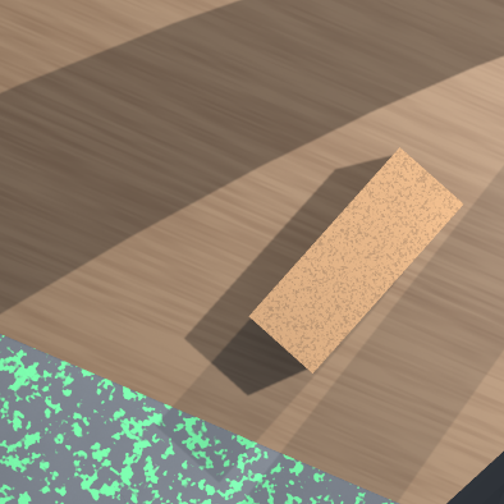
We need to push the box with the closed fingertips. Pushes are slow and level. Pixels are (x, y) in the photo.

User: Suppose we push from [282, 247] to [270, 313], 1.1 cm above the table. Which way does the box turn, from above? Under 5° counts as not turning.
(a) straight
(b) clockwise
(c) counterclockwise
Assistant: c

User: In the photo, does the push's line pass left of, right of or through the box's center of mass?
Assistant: Left of it

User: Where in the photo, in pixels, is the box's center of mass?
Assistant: [356, 259]

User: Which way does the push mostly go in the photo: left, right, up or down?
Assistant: down
